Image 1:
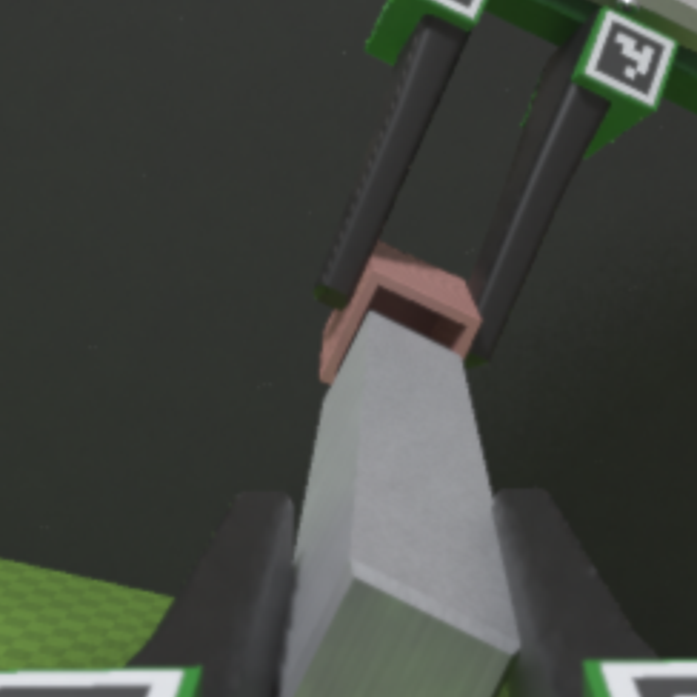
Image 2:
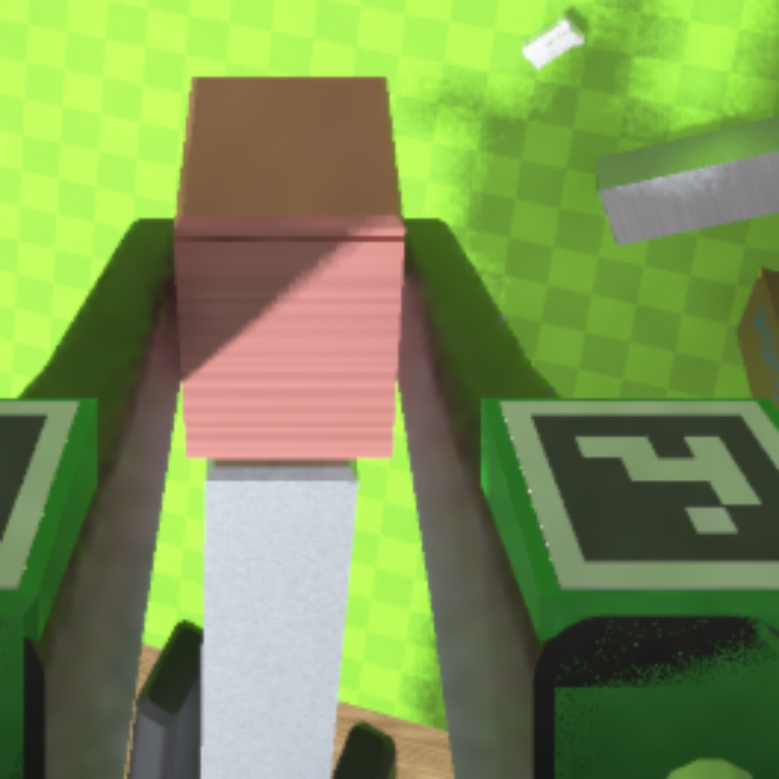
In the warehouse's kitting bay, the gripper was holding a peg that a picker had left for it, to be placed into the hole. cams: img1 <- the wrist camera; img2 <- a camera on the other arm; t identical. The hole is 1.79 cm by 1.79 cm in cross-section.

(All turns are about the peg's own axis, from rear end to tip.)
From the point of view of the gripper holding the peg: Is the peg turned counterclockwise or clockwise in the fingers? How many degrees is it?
clockwise, 27°

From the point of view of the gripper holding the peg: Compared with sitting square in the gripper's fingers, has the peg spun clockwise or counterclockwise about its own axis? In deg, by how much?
clockwise, 27°

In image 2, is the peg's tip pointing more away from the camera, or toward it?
toward

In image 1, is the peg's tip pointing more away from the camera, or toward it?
away

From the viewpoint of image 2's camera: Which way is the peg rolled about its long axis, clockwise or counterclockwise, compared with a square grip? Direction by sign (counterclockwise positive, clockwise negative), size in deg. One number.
27
